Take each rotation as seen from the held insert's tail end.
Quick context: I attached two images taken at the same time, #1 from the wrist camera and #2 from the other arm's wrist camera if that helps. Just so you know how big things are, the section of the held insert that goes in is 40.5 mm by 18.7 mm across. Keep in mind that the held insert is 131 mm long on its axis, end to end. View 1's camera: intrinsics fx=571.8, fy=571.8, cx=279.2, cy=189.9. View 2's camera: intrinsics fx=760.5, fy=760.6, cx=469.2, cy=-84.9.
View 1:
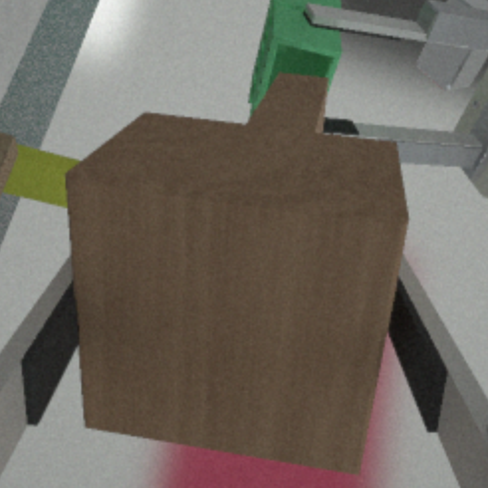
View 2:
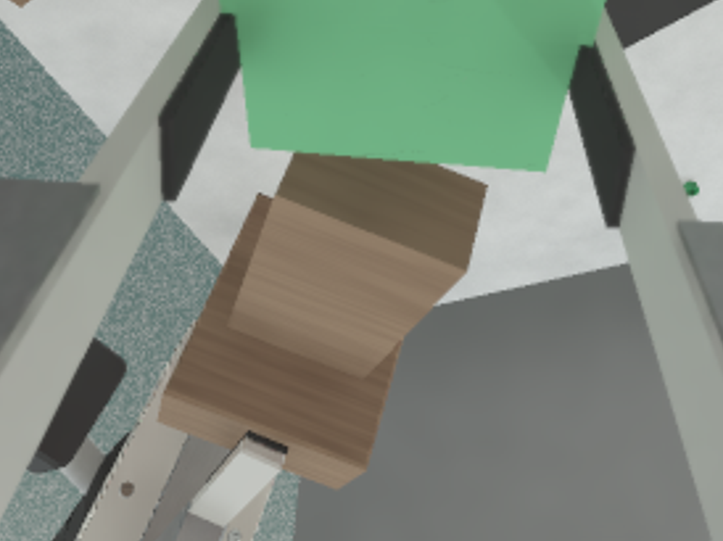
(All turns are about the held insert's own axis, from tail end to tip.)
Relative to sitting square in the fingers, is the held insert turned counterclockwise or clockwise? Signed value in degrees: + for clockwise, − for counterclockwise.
1
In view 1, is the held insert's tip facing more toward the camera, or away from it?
Away
